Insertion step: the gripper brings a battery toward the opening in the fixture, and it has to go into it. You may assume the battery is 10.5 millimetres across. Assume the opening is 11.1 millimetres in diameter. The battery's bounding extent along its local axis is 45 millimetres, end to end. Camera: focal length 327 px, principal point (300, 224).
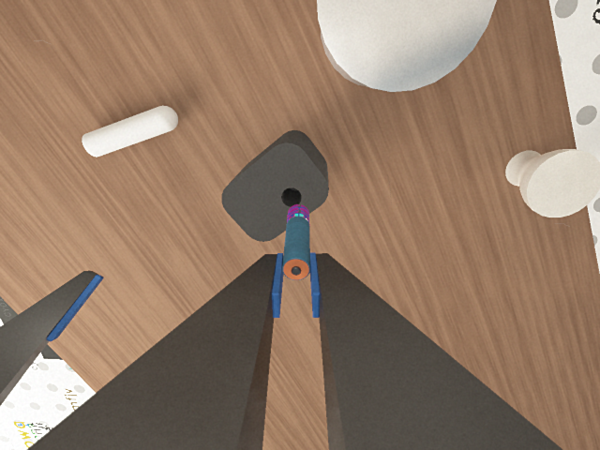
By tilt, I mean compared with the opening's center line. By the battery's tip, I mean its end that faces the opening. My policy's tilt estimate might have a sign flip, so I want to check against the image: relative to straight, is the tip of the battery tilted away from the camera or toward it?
The tip is tilted toward the camera.

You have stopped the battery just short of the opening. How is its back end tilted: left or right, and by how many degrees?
Right, 4°

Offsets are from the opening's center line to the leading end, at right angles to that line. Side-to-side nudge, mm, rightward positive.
-5.4 mm

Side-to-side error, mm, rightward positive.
5.4 mm
